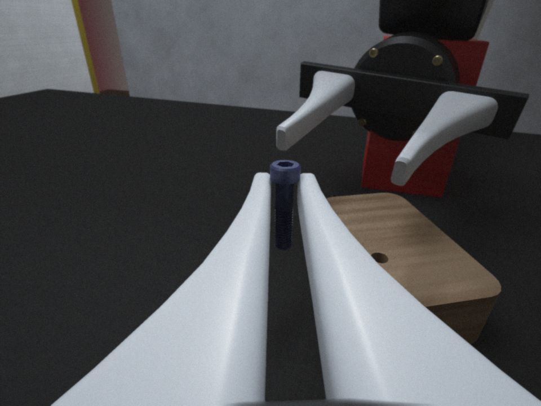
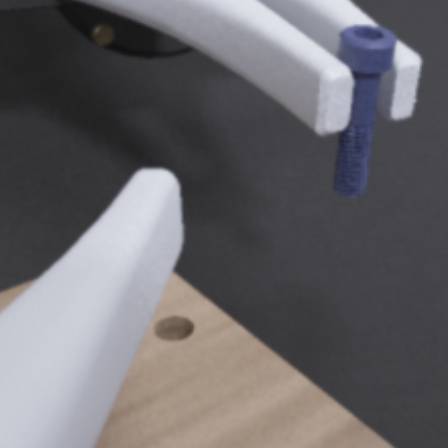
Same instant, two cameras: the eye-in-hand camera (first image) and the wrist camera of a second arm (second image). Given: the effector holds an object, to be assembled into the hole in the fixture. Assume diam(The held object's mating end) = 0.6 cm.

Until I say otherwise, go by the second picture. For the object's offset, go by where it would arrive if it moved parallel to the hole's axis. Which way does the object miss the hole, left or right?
right
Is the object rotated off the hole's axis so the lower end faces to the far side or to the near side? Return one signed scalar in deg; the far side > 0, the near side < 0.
3
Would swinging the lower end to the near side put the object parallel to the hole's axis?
Yes
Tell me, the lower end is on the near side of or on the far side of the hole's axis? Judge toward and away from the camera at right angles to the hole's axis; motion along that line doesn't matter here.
Far side
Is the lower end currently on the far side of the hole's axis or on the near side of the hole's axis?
Far side
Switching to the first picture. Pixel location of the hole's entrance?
(379,257)
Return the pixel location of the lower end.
(282,245)
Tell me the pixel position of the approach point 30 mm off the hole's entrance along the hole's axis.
(395,187)
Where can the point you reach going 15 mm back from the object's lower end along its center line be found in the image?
(284,206)
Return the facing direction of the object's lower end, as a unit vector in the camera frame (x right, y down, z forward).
[-0.01, 0.90, 0.44]
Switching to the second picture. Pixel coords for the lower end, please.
(348,189)
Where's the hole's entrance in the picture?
(174,328)
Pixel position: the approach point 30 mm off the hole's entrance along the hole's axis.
(165,157)
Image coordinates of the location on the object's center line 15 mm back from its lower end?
(358,113)
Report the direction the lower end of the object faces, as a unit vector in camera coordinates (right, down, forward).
[-0.10, 0.81, 0.58]
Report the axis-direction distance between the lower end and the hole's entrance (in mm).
11.7 mm
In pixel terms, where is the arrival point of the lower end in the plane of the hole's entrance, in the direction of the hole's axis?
(344,244)
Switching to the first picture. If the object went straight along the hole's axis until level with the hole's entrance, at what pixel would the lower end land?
(281,272)
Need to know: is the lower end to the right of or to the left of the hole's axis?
Left
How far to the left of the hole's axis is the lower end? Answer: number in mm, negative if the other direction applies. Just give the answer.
34.2
